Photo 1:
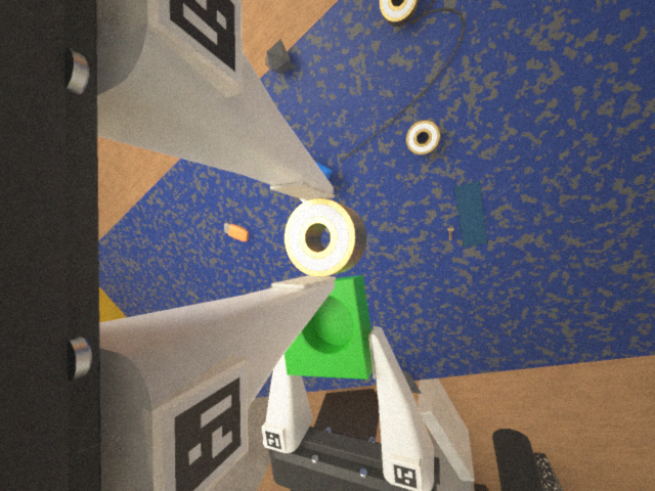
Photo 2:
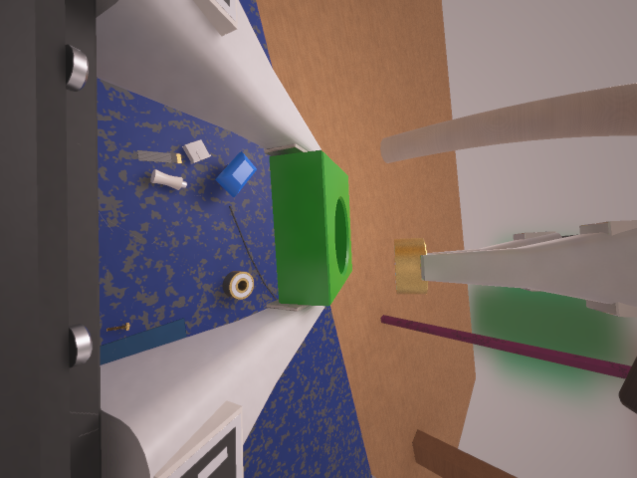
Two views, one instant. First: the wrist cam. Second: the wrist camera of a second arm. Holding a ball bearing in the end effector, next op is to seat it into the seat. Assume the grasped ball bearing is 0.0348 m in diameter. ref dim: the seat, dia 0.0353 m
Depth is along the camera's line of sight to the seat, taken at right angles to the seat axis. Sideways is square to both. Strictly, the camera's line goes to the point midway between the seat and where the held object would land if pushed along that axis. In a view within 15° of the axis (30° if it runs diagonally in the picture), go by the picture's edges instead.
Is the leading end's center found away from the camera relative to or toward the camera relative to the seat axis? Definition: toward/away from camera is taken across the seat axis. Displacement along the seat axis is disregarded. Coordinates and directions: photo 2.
Away
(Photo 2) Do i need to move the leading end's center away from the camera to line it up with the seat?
No
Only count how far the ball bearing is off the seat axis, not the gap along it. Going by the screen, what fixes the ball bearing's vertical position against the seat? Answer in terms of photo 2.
Bring it higher
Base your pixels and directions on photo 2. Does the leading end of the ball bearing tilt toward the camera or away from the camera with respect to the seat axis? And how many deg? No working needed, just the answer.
0.3 degrees away
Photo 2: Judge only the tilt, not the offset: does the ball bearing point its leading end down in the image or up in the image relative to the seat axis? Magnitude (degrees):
0.9 degrees down
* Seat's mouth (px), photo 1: (324, 325)
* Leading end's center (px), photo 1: (333, 238)
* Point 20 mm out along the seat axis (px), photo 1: (308, 335)
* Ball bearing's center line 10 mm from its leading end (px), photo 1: (324, 237)
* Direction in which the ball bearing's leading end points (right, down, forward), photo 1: [0.42, 0.00, 0.91]
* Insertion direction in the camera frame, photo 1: [0.41, 0.01, 0.91]
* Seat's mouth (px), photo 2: (343, 236)
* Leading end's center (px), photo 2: (395, 266)
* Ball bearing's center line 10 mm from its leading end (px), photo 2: (411, 265)
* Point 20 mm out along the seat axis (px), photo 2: (386, 234)
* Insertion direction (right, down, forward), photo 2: [-0.96, 0.03, 0.27]
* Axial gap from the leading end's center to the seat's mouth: 24.1 mm
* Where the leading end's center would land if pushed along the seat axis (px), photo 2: (357, 266)
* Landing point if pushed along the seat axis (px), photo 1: (349, 239)
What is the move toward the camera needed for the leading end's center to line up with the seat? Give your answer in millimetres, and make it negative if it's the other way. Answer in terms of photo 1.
-33.0
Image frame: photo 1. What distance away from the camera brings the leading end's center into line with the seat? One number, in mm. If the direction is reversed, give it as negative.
33.0
